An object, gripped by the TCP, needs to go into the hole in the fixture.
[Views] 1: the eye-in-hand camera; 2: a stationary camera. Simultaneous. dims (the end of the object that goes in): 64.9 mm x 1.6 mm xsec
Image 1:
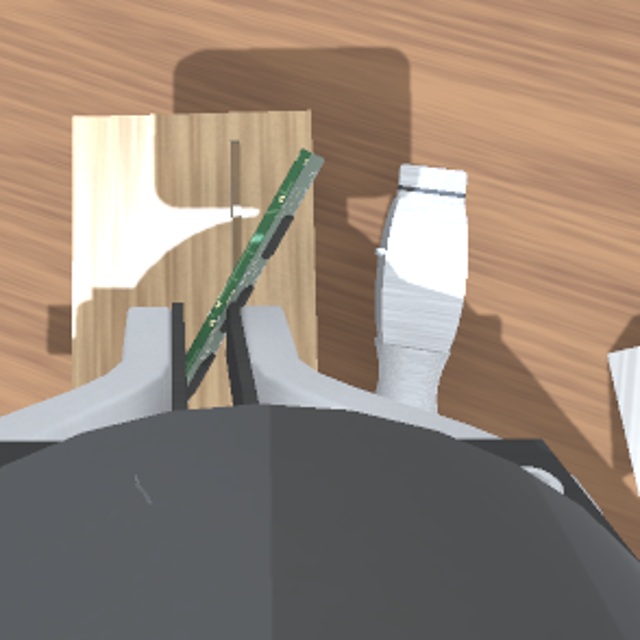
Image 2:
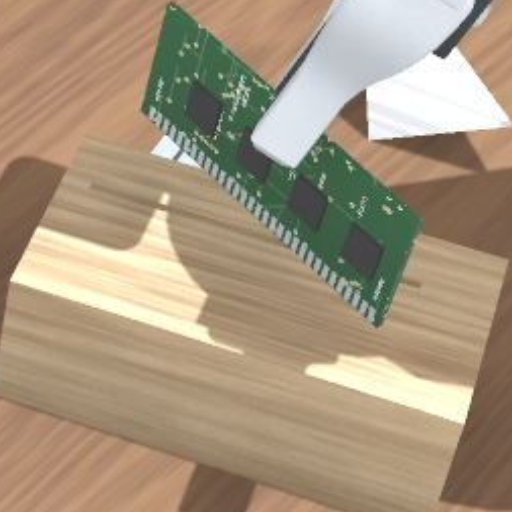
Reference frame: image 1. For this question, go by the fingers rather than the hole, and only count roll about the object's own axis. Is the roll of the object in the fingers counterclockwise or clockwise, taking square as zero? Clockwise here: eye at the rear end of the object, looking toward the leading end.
clockwise

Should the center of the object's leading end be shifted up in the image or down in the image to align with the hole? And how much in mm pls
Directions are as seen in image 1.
down, 0.1 mm

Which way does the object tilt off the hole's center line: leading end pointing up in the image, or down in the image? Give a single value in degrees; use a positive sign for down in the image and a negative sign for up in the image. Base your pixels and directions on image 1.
-3.5

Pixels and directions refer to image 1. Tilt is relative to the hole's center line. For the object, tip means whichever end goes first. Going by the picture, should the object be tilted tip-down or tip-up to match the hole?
tip-down

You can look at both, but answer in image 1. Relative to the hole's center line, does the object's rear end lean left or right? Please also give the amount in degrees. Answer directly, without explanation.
left, 7.8 degrees

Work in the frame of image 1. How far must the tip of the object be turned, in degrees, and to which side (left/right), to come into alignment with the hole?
7.8 degrees, left

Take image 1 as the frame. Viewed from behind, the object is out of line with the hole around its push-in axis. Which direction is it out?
Clockwise

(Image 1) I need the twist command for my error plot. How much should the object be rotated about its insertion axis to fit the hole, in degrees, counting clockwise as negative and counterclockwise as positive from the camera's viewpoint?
30.5°
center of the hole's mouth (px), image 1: (237, 306)
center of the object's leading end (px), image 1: (236, 308)
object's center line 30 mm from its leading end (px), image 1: (200, 340)
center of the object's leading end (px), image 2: (257, 214)
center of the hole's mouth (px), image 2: (252, 234)
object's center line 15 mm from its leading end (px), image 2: (273, 162)
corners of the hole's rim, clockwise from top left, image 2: (96, 184), (417, 281), (415, 287), (93, 189)
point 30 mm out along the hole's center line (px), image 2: (282, 112)
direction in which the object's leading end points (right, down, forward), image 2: [-0.07, 0.67, 0.74]
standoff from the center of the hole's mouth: 5.0 mm
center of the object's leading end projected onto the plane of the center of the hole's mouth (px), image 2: (252, 234)
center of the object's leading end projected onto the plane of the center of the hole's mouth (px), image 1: (237, 305)
